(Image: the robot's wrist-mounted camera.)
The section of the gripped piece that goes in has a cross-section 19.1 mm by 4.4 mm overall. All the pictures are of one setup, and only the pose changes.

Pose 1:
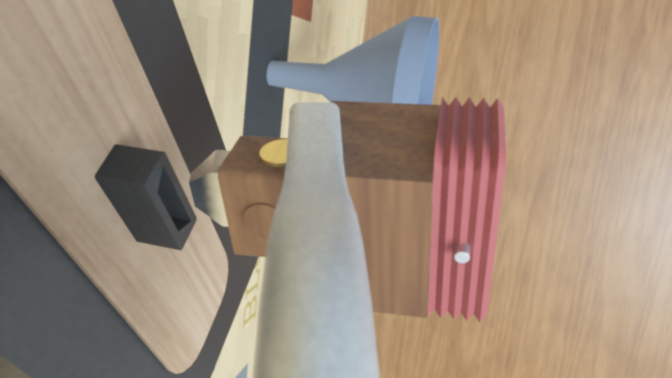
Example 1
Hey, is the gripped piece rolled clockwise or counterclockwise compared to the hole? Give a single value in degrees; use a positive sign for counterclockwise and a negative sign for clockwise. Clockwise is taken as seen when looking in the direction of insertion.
-16.5
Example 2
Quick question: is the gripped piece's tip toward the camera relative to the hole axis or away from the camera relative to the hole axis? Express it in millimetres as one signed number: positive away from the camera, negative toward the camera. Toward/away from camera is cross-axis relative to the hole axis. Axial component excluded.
+1
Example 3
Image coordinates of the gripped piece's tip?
(193, 192)
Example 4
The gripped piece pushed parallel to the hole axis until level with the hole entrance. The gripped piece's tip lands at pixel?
(178, 189)

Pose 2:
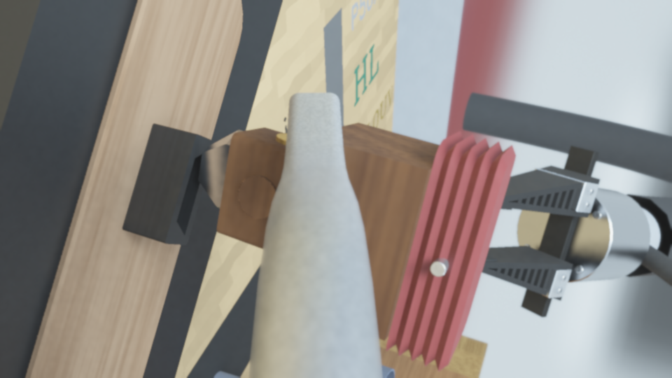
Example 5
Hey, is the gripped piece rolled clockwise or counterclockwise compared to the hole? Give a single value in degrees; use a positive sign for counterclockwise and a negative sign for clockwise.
+18.6
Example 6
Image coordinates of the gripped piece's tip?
(202, 166)
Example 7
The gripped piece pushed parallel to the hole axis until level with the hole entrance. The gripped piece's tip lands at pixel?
(198, 164)

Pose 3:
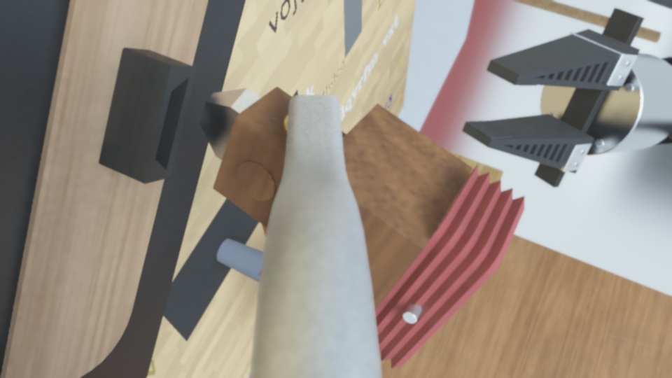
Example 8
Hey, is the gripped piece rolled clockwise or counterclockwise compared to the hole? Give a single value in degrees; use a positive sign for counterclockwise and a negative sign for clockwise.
+25.4
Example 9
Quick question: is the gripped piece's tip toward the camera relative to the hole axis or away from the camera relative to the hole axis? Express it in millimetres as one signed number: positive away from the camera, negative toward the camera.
+4
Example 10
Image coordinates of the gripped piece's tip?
(205, 110)
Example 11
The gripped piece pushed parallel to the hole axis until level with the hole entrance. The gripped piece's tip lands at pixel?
(190, 104)
